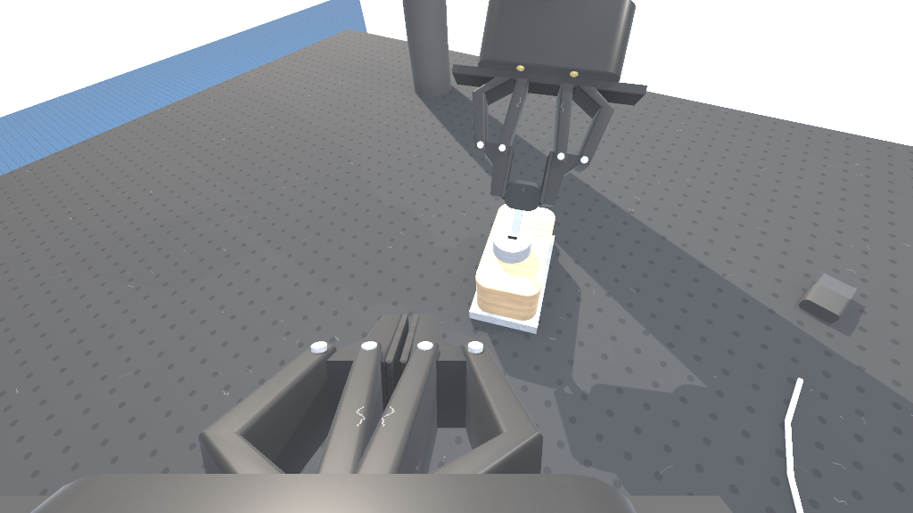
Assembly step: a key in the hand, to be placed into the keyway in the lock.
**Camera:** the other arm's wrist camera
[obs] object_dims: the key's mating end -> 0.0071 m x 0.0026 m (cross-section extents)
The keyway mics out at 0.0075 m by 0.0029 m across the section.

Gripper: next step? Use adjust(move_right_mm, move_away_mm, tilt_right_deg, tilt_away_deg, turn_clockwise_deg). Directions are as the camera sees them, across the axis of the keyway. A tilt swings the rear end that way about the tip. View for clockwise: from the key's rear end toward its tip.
adjust(-2.1, 1.6, -4, 2, 4)
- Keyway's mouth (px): [512, 237]
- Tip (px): [515, 232]
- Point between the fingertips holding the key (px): [521, 201]
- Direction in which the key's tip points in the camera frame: [0.00, 0.61, 0.79]
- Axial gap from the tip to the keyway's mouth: 8.1 mm
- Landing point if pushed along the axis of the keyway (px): [514, 239]
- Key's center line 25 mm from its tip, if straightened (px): [517, 208]
